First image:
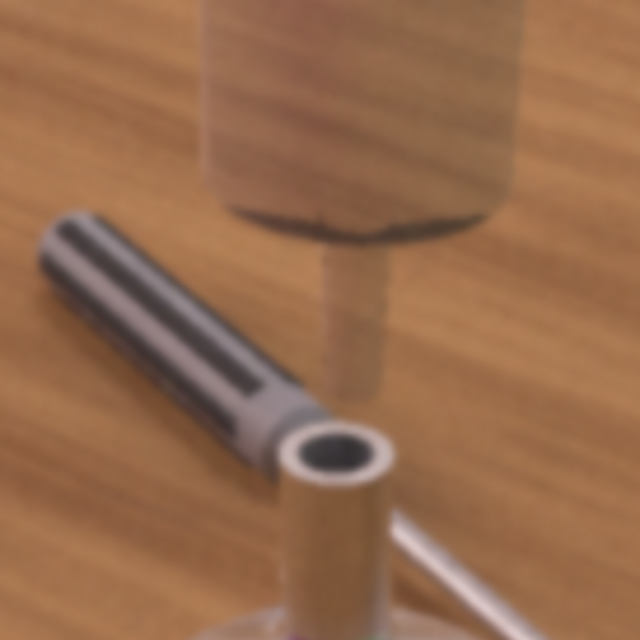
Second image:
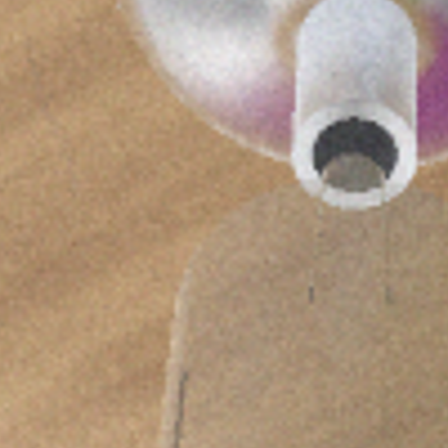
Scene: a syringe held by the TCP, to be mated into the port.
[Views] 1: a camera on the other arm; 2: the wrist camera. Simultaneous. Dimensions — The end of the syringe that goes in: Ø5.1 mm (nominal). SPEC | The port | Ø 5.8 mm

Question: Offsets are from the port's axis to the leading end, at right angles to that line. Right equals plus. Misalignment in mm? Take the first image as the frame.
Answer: 1 mm
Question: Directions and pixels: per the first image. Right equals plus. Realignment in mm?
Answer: -1 mm
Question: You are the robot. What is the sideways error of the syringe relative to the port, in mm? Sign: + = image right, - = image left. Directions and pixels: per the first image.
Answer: +1 mm
